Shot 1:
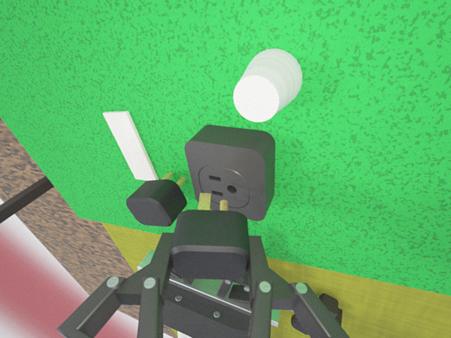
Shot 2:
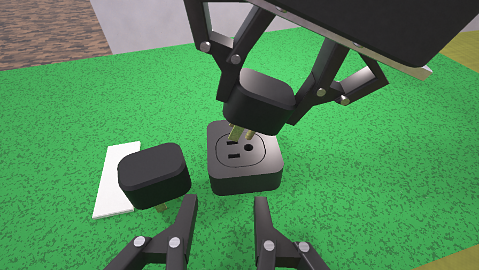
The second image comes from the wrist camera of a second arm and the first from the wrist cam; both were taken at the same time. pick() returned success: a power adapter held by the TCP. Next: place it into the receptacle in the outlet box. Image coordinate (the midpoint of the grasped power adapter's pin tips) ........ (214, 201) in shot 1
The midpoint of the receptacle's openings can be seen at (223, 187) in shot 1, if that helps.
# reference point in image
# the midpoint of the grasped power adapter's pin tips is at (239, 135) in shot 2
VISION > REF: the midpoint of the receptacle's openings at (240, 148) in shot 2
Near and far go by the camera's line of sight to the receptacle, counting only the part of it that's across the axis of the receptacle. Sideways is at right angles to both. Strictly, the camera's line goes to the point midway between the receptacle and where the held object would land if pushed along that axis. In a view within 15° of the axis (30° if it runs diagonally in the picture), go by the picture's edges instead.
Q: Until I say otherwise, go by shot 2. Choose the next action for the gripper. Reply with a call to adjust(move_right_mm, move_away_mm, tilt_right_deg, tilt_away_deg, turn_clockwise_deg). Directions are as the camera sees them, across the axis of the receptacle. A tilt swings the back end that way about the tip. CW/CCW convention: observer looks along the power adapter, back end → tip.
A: adjust(-0.1, 0.2, -23, 0, -8)
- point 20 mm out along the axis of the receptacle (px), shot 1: (208, 209)
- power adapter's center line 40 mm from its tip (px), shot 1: (209, 262)
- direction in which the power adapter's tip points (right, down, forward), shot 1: [0.02, -0.63, 0.78]
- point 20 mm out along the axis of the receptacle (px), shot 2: (239, 128)
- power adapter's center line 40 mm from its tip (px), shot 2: (266, 88)
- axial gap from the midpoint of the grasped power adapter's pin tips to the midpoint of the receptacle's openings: 13.1 mm
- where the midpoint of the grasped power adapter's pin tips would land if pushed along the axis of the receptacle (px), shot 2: (240, 148)
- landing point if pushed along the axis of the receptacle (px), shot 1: (223, 188)
